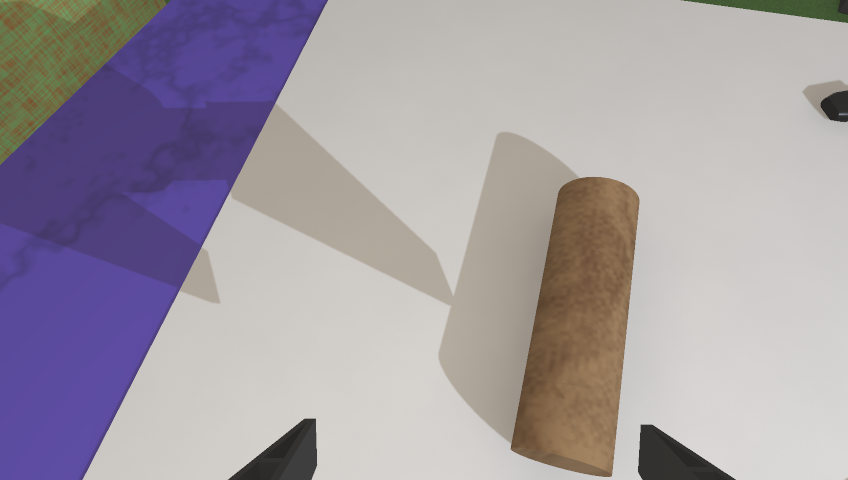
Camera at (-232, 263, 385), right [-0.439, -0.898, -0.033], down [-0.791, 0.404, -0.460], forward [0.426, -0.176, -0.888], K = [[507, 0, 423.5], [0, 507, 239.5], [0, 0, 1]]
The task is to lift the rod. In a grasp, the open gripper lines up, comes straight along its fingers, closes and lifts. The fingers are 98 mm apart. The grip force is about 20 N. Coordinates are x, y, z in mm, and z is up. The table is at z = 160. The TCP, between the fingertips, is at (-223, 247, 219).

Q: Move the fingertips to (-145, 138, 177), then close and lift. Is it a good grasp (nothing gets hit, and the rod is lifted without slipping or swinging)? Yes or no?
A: Yes

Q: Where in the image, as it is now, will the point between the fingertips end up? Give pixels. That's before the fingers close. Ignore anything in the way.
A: (591, 189)

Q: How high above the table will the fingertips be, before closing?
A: 17 mm

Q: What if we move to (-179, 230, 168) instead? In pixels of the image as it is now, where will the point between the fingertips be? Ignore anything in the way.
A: (454, 342)

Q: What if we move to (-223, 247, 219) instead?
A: (475, 445)

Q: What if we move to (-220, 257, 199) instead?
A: (443, 457)
